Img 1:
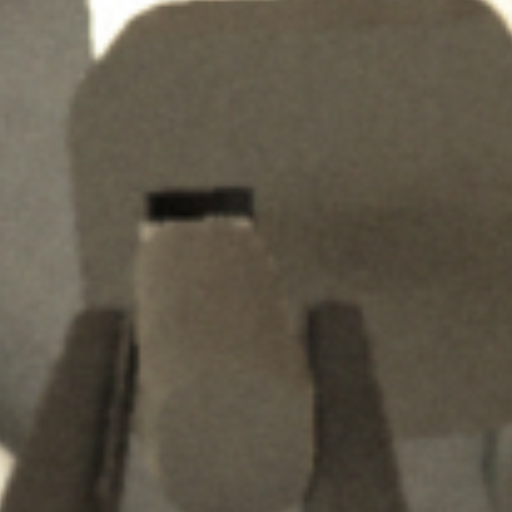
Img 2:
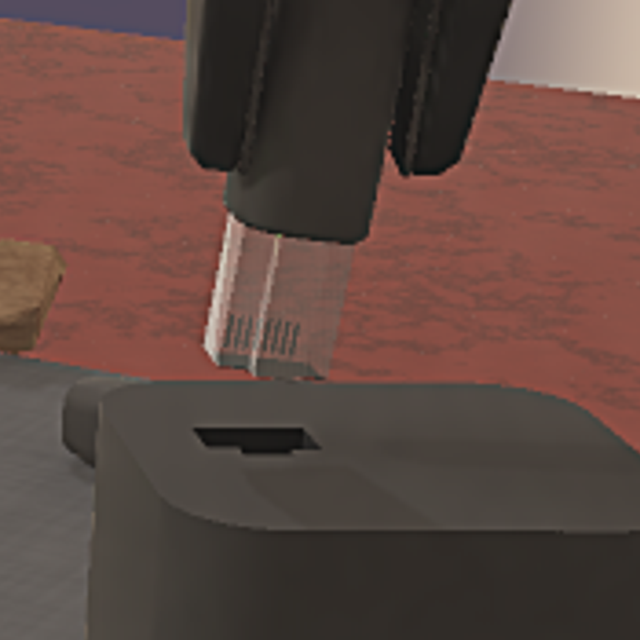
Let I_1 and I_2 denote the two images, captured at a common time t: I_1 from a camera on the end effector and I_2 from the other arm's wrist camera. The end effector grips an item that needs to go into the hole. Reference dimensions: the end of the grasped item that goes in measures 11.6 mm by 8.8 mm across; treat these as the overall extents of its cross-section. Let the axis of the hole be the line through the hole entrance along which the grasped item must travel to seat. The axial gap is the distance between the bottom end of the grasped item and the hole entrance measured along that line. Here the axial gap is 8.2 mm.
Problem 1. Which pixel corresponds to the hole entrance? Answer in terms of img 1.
(201, 218)
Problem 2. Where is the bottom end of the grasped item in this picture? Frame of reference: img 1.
(196, 249)
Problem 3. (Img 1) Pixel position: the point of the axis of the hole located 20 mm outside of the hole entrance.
(188, 271)
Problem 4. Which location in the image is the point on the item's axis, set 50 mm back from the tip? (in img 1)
(229, 423)
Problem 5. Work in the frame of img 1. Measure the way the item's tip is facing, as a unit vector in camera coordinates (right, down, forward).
[-0.18, -0.09, 0.98]
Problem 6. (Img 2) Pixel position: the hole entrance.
(256, 438)
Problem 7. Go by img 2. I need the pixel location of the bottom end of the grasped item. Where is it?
(264, 365)
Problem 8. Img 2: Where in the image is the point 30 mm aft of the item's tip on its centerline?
(322, 79)
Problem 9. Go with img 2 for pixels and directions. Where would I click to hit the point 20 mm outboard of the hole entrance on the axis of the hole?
(271, 250)
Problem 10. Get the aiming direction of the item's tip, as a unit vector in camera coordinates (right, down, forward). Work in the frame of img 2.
[-0.16, 0.96, 0.23]
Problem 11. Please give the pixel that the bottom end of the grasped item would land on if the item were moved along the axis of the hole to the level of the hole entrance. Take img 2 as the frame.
(258, 441)
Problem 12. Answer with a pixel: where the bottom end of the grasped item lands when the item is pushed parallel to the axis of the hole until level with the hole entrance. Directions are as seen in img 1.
(201, 228)
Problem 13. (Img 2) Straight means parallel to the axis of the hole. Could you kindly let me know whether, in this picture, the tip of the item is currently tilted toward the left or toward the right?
The tip is tilted toward the left.
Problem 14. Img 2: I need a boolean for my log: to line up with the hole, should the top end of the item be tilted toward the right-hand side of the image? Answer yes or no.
no
